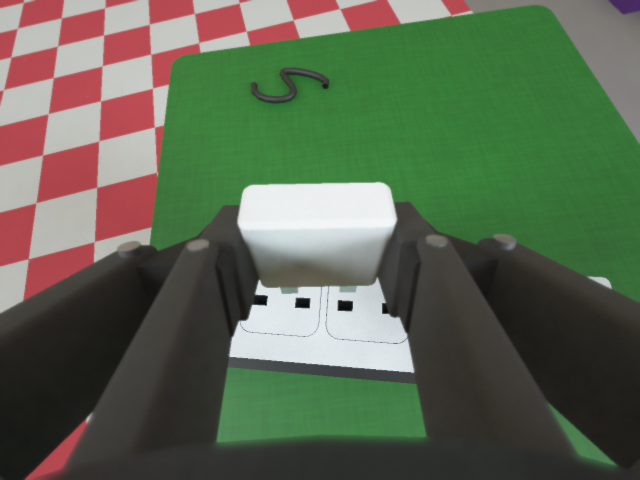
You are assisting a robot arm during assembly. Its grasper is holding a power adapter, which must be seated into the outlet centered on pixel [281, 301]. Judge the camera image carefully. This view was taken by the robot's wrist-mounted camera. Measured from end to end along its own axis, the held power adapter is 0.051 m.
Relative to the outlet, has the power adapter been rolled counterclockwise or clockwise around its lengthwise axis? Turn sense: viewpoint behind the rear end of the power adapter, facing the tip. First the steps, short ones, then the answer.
Across its tip, its midline runs from [282, 289] to [355, 288]
Matched to the outlet, that would run from [282, 286] to [355, 291]
So it's rolled about 6° counterclockwise
=> Counterclockwise
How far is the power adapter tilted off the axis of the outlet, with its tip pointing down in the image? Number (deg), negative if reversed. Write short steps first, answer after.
Tip at [318, 288]
50 mm back along its center line: [316, 203]
If it were straight, that would be at [302, 239]
The difference has a component of 38.2 px up in the image
At about 3.74 px/mm, that's 38.2 / 3.74 = 10.2 mm
Its rear end leans asin(10.2 / 50) = 12° that way, so its tip points down in the image
=> 12
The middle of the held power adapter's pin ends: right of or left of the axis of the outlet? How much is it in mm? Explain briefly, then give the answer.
Tip at [318, 288], outlet at [281, 301]
Gap along the axis ≈ 36.5 mm
Pushed straight in, it lands at [324, 305]
Its miss has a component of 42.9 px right
Scale that way ≈ 1.97 px/mm
Offset = 42.9 / 1.97 = 21.8 mm
=> Right, 21.8 mm
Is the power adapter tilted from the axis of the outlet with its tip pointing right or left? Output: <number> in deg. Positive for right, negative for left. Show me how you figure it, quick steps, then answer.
Tip at [318, 288]
50 mm back along its center line: [316, 203]
If it were straight, that would be at [302, 239]
The difference has a component of 13.1 px right
At about 4.14 px/mm, that's 13.1 / 4.14 = 3.2 mm
Its rear end leans asin(3.2 / 50) = 4° that way, so its tip points left
=> -4
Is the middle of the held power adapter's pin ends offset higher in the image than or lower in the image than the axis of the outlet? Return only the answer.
Lower
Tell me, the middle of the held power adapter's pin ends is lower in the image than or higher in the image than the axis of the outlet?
Lower
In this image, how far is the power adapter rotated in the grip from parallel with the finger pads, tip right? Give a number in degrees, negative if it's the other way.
0
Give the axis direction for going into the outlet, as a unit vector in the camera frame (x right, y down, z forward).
[0.07, 0.38, 0.92]
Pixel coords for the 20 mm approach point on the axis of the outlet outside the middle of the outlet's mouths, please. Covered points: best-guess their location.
[272, 293]
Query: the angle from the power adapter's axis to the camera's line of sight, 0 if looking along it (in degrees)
25°
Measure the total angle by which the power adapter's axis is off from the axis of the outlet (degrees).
12°
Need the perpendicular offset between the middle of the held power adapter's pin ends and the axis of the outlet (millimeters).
21.9 mm
